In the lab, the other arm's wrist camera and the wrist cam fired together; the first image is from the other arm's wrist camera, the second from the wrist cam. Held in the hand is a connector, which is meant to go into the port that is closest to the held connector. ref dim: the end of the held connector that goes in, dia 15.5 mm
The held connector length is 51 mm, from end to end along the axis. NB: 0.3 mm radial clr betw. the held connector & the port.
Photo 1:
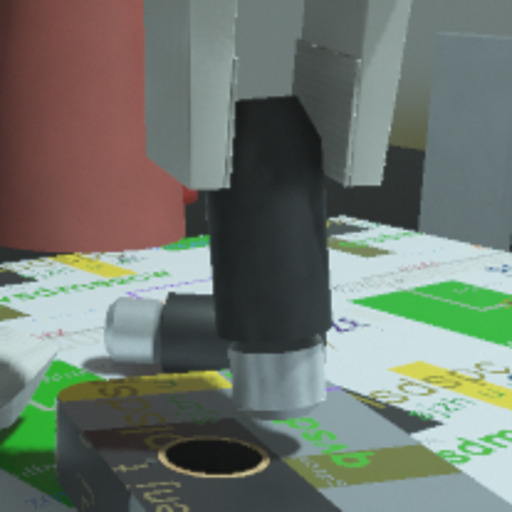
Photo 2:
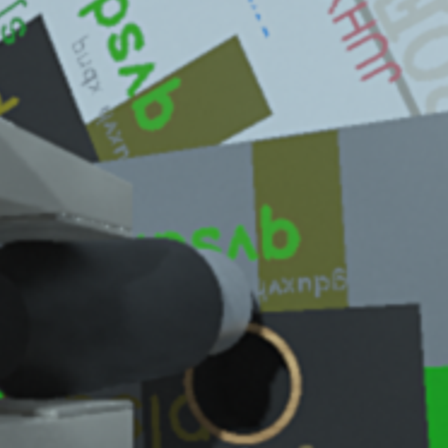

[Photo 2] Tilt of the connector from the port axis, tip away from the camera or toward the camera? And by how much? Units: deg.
Toward, 6 degrees

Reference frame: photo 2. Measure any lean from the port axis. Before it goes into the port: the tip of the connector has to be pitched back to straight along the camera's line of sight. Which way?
Away from the lens
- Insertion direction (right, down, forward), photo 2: [0.54, 0.07, 0.84]
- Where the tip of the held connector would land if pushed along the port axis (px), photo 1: (278, 446)

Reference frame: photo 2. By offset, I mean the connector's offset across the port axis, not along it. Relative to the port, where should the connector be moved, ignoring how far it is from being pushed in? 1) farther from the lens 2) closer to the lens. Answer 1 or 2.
2
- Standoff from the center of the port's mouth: 6.2 mm

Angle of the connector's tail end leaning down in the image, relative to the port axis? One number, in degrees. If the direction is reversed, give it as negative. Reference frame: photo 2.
5

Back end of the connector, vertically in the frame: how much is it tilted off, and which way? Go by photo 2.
5°, down
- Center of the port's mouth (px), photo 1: (213, 456)
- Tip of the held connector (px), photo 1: (280, 411)
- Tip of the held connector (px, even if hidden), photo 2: (210, 300)
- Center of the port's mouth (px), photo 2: (240, 382)
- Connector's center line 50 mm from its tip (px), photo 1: (258, 108)
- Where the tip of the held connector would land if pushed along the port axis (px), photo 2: (226, 302)

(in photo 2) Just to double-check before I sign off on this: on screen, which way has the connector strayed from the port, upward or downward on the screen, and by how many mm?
Upward, 12.2 mm
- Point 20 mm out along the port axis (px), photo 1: (218, 339)
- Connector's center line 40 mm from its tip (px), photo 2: (47, 318)

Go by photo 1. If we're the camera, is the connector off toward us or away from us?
away from us

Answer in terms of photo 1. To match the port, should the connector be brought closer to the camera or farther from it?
Closer

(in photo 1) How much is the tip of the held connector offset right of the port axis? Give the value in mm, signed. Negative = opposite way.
10.6

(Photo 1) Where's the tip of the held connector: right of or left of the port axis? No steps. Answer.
Right

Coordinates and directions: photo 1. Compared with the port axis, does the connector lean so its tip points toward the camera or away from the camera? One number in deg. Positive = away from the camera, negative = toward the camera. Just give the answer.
-4

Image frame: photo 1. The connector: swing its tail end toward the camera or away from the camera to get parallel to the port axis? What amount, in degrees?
Toward, 4 degrees
